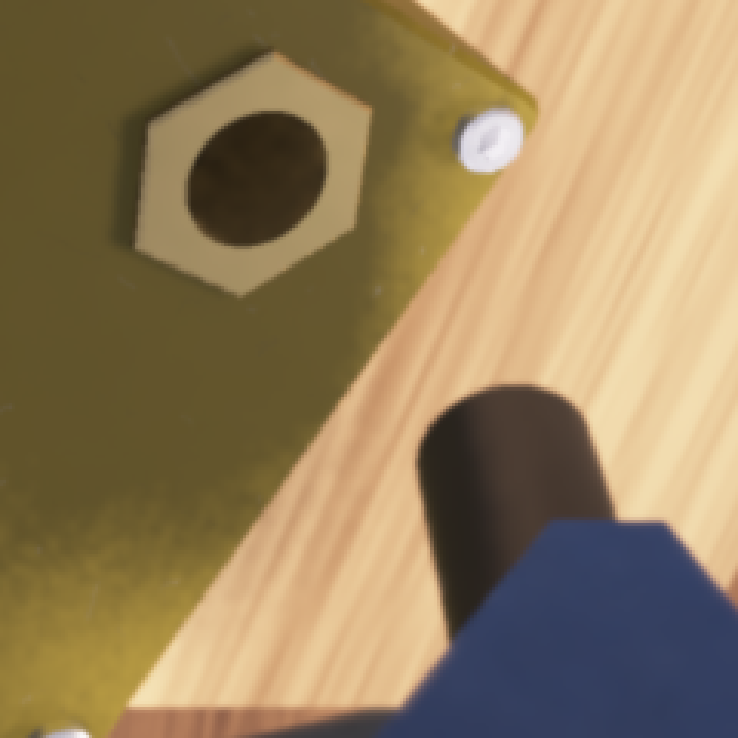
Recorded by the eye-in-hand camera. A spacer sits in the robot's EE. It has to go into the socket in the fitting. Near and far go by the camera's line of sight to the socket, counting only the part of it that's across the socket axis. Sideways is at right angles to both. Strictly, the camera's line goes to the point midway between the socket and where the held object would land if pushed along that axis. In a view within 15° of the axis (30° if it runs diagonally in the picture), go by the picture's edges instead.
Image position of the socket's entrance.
[258, 179]
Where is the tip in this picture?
[504, 456]
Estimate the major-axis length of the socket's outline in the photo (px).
154
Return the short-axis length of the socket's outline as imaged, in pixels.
123
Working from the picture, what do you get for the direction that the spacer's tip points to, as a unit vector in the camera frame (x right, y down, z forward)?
[-0.20, -0.49, 0.85]
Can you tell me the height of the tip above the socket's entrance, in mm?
44.5
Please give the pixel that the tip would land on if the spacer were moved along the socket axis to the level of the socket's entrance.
[255, 180]
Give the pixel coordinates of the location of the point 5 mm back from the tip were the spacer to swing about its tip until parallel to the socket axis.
[540, 495]
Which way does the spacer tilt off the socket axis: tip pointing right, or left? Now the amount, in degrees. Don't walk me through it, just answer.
17.6° right
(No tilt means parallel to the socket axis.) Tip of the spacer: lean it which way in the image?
Left
